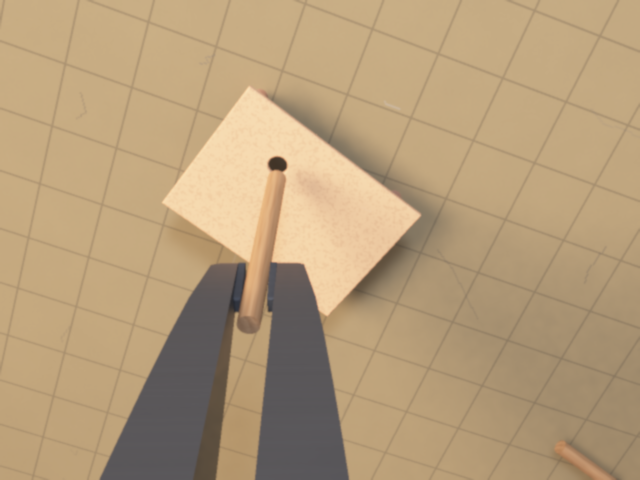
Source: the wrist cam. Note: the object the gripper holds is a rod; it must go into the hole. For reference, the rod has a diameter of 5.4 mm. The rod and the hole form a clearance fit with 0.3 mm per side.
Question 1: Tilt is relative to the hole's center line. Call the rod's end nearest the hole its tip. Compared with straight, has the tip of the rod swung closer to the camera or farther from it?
closer
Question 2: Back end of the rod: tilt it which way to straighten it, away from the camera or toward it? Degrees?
Toward the camera, 9°
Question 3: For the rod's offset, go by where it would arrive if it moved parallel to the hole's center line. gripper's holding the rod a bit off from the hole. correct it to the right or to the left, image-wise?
to the left
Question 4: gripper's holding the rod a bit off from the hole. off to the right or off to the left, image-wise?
to the right
